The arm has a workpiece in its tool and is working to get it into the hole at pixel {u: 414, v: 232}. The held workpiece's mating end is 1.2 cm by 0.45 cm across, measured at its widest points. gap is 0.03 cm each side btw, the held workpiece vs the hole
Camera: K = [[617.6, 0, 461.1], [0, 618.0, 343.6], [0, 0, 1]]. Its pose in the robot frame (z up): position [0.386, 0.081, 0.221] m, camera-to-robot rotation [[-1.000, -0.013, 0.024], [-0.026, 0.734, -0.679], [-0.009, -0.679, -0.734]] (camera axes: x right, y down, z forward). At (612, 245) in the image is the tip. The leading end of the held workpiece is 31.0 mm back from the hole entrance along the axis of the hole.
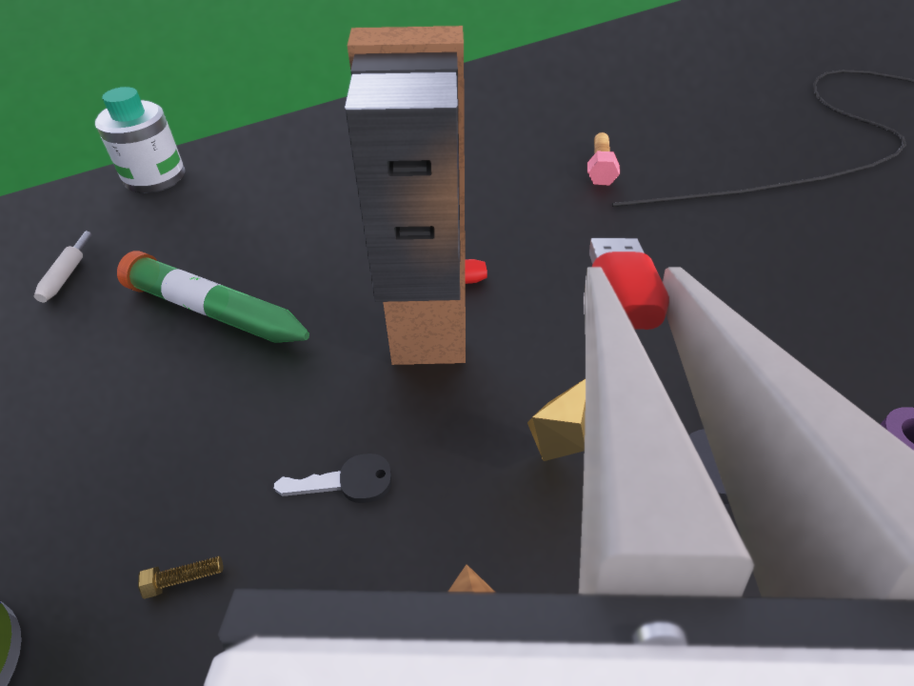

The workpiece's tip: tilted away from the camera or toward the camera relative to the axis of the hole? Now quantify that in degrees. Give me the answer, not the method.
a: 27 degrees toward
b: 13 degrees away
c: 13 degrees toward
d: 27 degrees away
b

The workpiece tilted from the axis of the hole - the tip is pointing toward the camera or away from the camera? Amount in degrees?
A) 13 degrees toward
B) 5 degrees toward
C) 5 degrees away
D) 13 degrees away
D
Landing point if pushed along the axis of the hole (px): (592, 179)

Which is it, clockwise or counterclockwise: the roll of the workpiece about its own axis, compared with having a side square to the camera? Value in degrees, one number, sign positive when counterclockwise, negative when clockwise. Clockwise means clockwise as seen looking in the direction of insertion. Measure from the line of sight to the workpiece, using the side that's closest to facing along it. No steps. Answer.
-26
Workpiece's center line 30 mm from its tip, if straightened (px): (638, 328)

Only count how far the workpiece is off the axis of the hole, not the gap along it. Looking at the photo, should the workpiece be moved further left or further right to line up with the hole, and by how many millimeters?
Further left, 55 mm

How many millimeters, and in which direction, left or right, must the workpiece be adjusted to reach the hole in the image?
55 mm, left

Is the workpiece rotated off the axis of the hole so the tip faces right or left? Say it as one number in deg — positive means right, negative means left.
1

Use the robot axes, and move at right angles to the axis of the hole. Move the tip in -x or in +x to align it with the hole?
+x
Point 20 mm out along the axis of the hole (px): (412, 274)
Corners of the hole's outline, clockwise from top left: (394, 226), (434, 225), (434, 238), (395, 239)
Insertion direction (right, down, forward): [-0.02, -0.73, 0.68]
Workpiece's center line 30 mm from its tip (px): (636, 305)

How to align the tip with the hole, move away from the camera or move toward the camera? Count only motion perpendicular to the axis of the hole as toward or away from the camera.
Away

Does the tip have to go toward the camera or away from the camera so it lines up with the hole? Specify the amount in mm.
Away, 11 mm

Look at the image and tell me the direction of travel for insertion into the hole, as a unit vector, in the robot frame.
[0.05, -1.00, 0.00]
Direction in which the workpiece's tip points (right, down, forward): [0.03, -0.57, 0.82]
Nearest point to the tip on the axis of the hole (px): (411, 300)
